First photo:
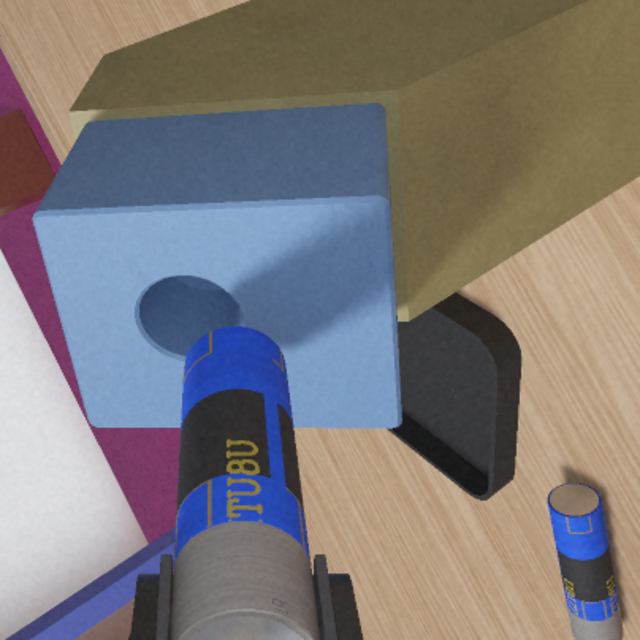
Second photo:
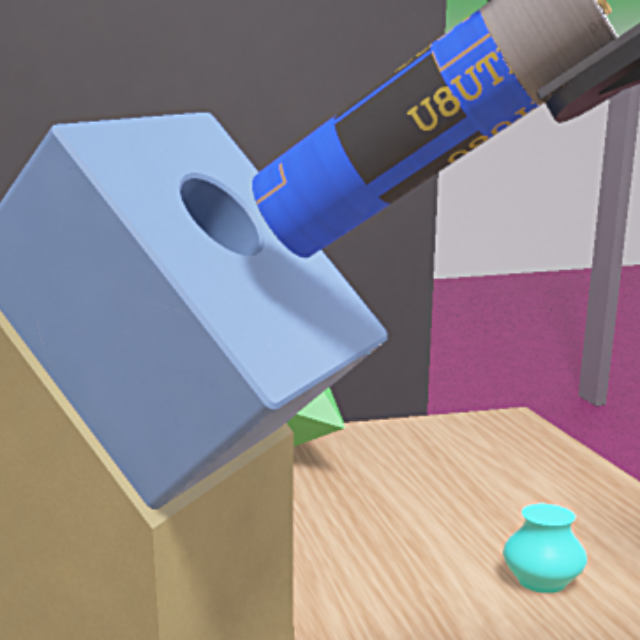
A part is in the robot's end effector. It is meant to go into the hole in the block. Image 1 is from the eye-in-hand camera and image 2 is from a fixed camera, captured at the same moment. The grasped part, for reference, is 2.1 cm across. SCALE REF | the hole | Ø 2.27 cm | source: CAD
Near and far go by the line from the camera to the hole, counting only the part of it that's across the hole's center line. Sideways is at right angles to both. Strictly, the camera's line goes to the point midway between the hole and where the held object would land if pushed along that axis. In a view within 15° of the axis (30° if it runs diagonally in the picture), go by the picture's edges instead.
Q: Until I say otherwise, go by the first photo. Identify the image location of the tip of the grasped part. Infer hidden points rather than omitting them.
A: [234, 369]

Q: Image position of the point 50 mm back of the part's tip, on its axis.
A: [241, 555]

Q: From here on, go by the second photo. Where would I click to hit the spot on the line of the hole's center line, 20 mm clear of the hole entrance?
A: [279, 151]

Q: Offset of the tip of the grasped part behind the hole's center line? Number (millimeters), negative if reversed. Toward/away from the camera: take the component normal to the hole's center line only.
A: -6.0

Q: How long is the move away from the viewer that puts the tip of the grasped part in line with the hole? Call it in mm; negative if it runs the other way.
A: 6.0

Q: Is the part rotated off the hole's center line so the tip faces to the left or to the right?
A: left

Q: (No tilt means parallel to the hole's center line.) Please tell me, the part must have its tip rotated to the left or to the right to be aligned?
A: To the right.

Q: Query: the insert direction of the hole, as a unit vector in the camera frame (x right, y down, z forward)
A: [-0.59, 0.53, 0.61]

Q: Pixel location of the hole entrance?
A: [222, 213]

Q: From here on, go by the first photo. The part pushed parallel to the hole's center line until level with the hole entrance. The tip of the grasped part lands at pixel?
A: [241, 330]

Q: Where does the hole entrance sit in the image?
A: [189, 319]

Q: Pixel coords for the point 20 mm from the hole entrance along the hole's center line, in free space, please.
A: [172, 384]

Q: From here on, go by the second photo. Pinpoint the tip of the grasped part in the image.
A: [281, 217]

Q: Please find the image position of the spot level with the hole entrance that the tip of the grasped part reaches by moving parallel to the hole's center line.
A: [246, 254]
